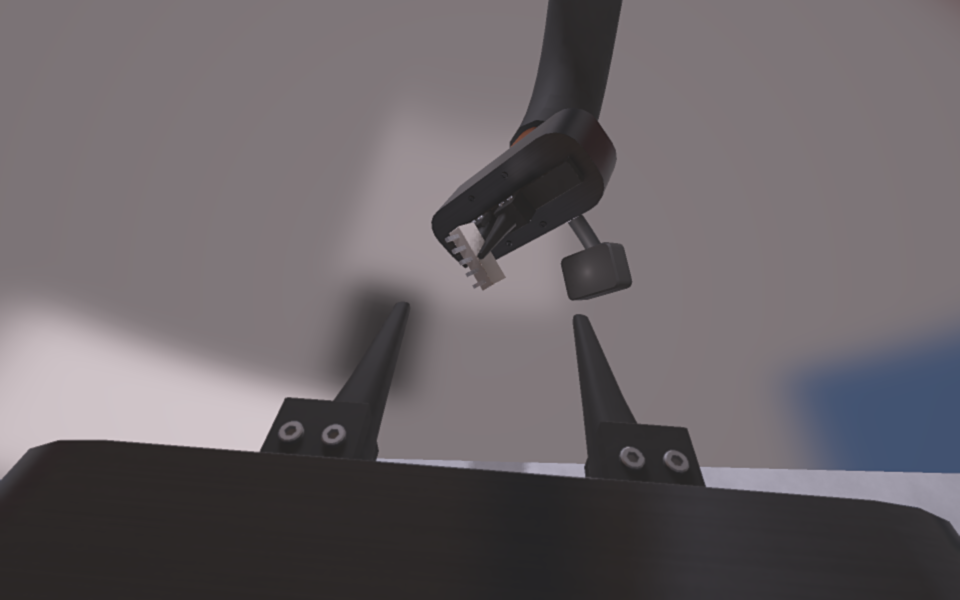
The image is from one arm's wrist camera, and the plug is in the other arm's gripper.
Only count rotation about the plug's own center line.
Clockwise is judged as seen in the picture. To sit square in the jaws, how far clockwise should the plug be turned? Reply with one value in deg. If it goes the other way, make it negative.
4.6

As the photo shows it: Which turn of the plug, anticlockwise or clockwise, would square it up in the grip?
Clockwise

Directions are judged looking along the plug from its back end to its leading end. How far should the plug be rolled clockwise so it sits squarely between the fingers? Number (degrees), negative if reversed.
-4.6

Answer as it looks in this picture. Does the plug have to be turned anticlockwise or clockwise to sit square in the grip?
Clockwise
